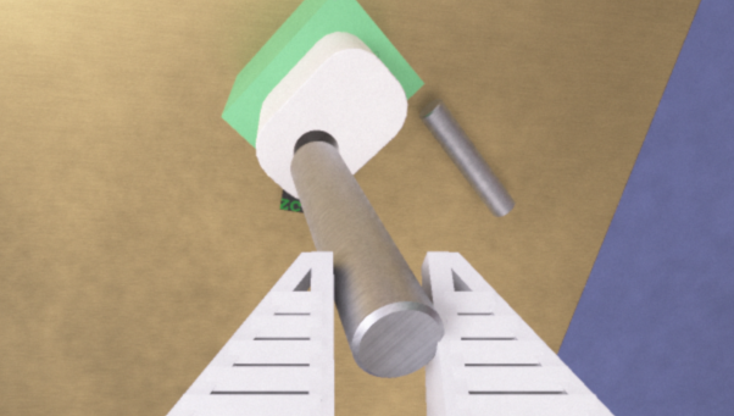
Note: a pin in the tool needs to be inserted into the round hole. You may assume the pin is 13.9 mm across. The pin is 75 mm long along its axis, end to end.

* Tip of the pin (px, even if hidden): (316, 166)
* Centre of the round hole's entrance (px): (316, 153)
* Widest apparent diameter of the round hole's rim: 47 px
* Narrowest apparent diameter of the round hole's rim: 46 px
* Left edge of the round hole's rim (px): (293, 157)
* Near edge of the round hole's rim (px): (312, 130)
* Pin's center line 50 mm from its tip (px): (360, 259)
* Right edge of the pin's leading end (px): (338, 161)
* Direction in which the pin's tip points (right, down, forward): [-0.18, -0.53, 0.83]
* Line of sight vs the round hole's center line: 18.0°
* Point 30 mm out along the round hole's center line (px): (322, 189)
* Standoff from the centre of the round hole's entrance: 2.64 cm
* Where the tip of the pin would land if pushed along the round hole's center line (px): (311, 137)
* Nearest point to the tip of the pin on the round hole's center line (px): (321, 184)
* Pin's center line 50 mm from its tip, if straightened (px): (331, 259)
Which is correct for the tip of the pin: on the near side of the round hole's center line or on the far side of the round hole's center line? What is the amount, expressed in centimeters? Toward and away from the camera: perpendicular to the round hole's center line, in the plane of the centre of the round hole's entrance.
Near side, 0.51 cm
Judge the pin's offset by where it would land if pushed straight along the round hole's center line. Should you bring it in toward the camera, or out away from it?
Out away from it
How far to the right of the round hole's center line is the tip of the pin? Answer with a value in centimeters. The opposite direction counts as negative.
-0.07
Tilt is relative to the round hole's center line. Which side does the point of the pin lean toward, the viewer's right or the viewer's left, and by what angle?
The viewer's left, 6.0°
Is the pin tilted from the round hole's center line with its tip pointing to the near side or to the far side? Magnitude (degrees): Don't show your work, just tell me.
Near side, 1.5°
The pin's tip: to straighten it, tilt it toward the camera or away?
Away, by 1.5°.
